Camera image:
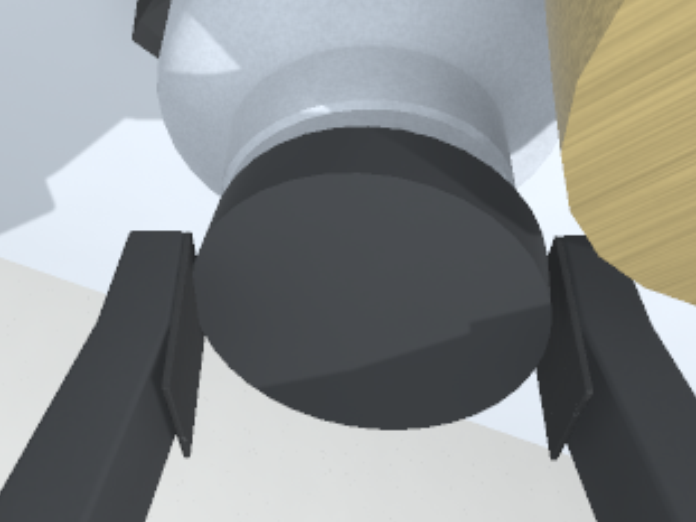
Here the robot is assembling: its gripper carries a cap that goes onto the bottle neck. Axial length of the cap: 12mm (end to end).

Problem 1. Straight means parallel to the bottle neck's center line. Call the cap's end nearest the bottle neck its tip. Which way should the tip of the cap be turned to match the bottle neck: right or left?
Left

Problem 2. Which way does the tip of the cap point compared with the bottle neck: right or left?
Right

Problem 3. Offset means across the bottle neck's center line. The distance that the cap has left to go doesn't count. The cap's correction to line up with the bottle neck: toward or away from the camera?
Toward

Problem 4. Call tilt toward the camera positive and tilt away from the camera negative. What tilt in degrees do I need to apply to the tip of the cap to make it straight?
+11°

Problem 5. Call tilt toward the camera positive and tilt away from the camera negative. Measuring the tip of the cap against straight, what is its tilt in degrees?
-11°

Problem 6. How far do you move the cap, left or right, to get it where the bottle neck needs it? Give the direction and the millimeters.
1.0 mm left
